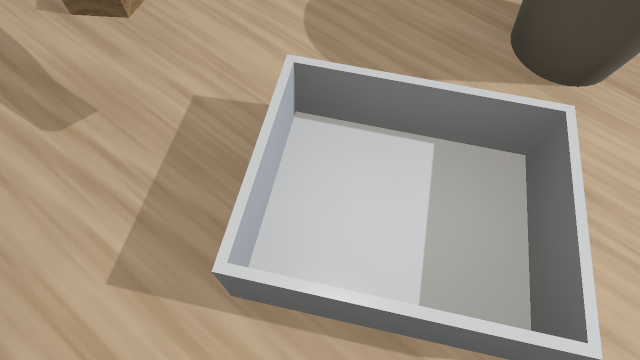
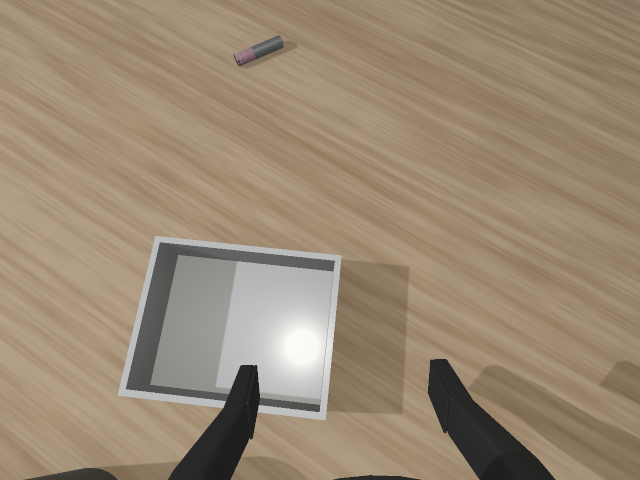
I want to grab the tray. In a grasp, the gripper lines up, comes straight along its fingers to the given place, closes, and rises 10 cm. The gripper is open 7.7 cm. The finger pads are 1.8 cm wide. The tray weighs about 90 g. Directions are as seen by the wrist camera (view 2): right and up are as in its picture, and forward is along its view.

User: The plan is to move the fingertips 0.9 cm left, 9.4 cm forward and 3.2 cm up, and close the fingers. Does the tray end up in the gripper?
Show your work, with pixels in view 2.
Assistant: Open fingertips: (267, 286) and (378, 283)
Their height above the table: 2.1 cm
Way in: clear.
The fingers overlap it by 2.8 cm from their tips.
Width at the pads: 0.6 cm
Once gripped, the pads press on it head-on.
Weight: about 90 g
Center of mass: (242, 324)
The pads can hold that.
Answer: Yes.
